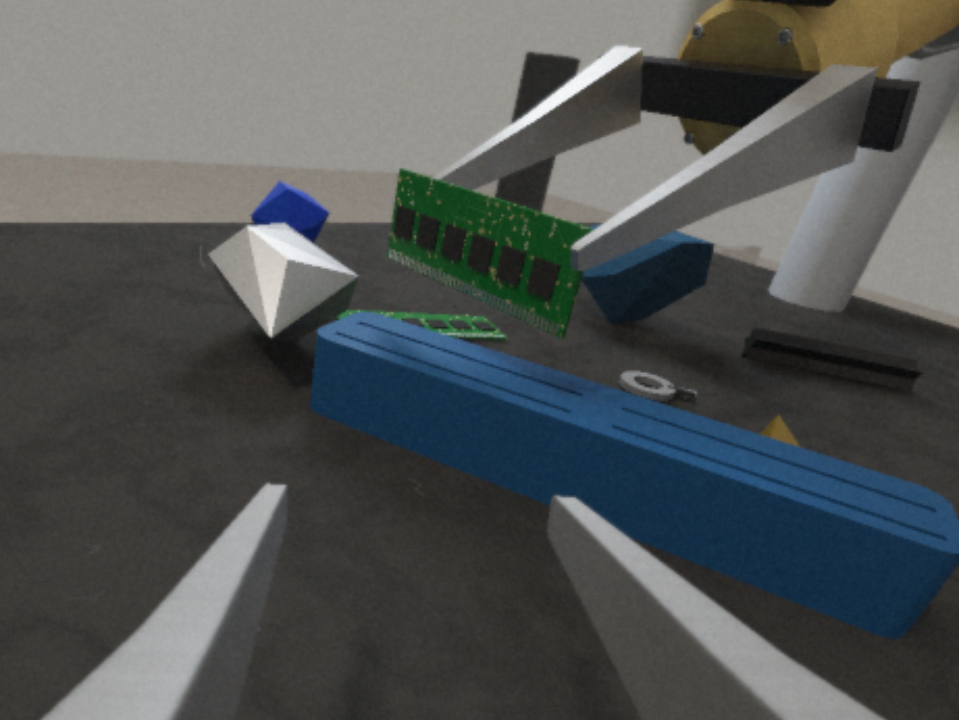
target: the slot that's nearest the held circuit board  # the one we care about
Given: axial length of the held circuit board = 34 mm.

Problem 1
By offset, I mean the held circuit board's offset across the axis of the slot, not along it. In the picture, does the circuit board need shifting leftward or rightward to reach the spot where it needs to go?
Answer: It needs shifting rightward.
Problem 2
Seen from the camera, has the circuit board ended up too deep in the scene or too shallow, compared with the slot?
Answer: Too deep
